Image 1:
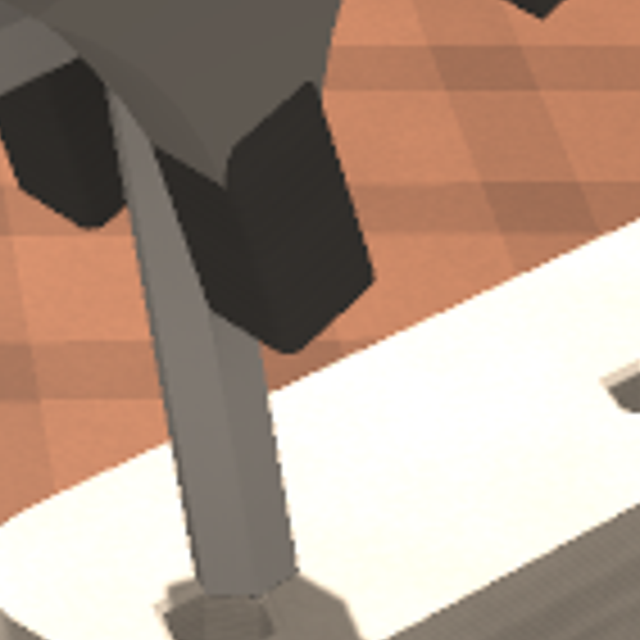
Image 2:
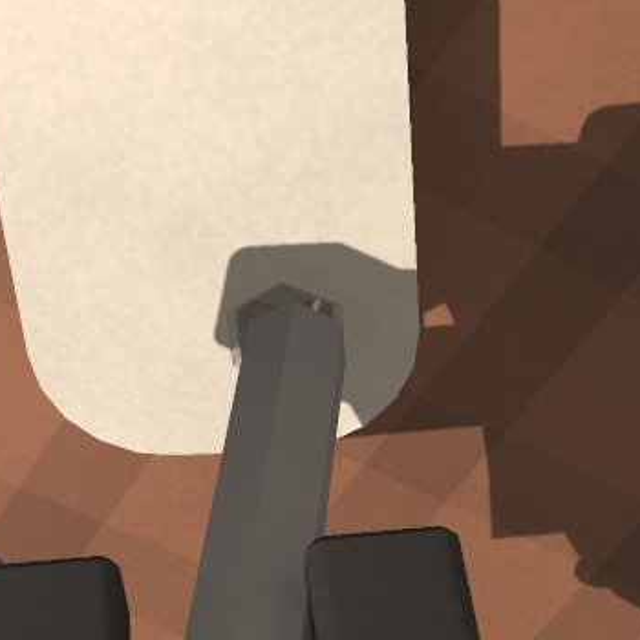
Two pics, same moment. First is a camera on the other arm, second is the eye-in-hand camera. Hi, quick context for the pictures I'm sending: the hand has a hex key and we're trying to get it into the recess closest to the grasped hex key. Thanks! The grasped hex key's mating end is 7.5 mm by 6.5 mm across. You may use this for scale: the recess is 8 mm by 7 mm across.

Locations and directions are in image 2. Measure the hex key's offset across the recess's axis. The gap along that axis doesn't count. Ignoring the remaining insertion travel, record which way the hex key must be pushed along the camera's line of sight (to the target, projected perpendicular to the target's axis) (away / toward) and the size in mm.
Away, 1.8 mm
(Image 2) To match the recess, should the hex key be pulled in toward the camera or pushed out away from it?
Pushed out
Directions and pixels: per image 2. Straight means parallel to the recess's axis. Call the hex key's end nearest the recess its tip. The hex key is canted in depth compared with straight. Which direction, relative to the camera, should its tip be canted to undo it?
Away from the camera
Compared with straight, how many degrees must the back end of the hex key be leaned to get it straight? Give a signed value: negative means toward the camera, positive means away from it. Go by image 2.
-5°
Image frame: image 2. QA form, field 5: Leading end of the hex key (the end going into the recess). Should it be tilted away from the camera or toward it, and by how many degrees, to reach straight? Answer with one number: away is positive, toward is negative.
5°
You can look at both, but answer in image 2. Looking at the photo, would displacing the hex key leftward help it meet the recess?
Yes
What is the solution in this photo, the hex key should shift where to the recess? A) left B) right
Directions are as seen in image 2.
A
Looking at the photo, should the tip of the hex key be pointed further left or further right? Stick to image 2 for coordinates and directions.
It should be pointed further left.
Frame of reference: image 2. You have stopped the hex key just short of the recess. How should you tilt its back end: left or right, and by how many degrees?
Right, 8°
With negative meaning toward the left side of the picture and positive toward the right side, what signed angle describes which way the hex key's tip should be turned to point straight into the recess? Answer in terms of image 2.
-8°
